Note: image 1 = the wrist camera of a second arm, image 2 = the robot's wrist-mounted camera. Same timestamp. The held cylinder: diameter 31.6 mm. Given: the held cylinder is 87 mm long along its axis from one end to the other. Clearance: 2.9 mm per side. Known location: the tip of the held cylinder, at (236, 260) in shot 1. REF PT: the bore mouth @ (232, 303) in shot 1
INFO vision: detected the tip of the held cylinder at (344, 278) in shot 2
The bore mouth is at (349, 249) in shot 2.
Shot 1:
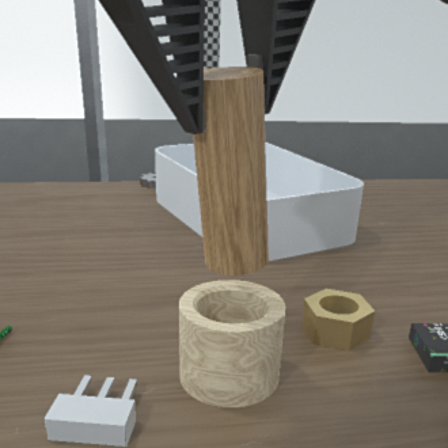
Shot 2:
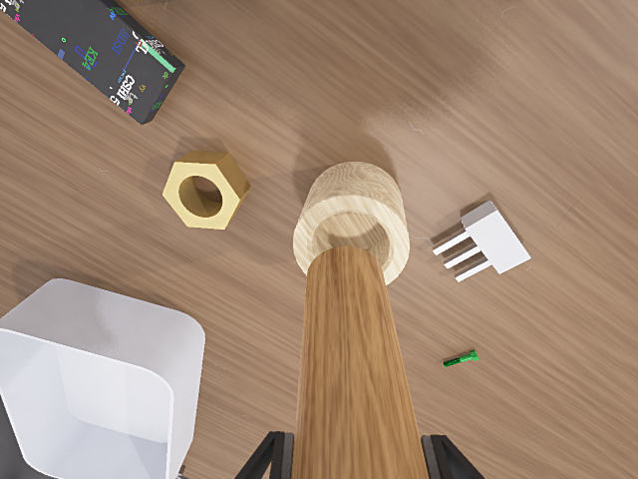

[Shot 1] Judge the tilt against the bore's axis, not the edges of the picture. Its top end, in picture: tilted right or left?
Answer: left
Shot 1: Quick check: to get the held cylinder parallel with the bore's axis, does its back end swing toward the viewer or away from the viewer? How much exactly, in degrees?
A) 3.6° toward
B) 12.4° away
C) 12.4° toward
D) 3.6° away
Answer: D
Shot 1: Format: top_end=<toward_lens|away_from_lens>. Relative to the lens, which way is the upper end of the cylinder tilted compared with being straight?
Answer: top_end=toward_lens
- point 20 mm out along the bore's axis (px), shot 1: (233, 268)
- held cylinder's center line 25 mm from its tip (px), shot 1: (233, 213)
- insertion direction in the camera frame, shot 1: [-0.05, 0.88, 0.47]
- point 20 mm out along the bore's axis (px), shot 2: (347, 273)
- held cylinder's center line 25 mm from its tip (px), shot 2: (347, 322)
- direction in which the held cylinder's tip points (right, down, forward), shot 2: [0.02, -0.53, 0.85]
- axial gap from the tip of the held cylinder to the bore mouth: 25 mm
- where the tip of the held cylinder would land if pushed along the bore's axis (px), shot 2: (348, 246)
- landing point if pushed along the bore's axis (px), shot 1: (235, 303)
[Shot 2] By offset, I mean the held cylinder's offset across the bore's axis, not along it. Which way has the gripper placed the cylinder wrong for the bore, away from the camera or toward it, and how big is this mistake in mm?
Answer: Toward the camera, 1 mm.
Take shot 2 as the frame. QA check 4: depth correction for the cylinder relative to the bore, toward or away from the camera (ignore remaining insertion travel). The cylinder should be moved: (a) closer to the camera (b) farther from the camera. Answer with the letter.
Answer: b
